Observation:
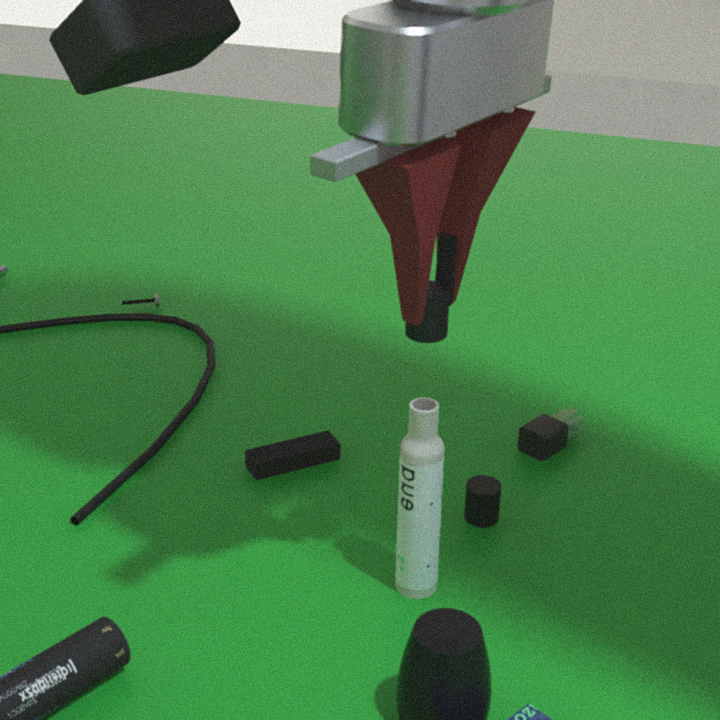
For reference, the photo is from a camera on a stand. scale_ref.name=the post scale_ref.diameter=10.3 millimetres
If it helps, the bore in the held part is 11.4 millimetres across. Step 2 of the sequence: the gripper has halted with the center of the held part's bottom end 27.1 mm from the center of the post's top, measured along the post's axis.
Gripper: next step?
It's lined up and straight, so slide it straight on.
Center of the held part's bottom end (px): x=426, y=334
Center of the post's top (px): x=424, y=404
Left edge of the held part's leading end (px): x=404, y=333
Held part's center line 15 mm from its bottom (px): x=428, y=293
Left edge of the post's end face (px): x=409, y=403
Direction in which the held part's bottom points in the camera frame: [-0.01, 0.89, 0.46]
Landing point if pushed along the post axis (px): x=423, y=404
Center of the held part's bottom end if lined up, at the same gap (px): x=427, y=334
